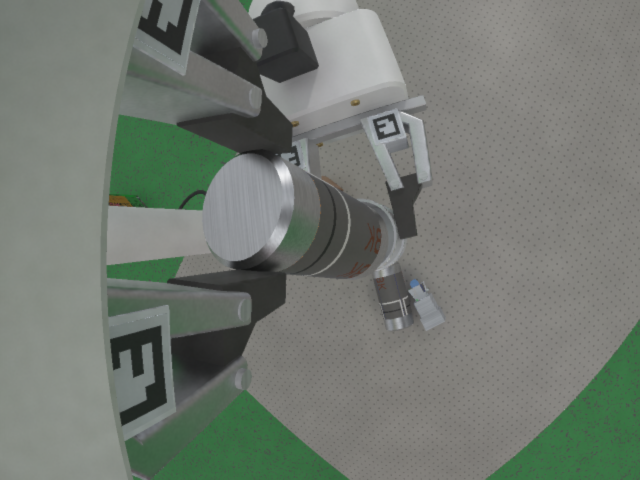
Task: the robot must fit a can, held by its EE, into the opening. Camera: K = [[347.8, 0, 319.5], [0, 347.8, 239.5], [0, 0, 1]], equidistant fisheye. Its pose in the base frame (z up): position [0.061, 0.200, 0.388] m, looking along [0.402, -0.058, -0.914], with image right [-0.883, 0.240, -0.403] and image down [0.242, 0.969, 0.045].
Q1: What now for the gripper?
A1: Tilt the can's rear end 12° right and 8° down in the image, pivoting on its leading end. Shift the can 3 mm left and 3 mm up in the image. Then guide it straight in.
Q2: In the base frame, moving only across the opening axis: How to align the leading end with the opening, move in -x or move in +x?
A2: +x
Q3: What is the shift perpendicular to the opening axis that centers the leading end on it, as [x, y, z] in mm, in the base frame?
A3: [2.1, -3.4, 0.1]
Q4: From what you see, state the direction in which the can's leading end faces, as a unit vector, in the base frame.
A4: [-0.07, 0.20, -0.98]
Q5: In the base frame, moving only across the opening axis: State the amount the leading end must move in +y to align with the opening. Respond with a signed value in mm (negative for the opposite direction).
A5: -3
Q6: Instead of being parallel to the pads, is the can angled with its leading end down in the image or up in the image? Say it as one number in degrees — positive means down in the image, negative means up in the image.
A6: 7
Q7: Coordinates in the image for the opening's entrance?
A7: (359, 236)
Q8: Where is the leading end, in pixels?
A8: (354, 242)
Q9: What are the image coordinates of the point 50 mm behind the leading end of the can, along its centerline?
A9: (286, 220)
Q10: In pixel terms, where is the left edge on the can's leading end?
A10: (325, 242)
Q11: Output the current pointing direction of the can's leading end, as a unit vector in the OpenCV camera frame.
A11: [0.50, 0.14, 0.85]
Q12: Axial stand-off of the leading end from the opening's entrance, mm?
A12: Hard to tell when looking along the axis: probably 18 to 37 mm. A look from the side would settle it.
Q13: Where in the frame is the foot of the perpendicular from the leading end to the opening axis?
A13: (347, 235)
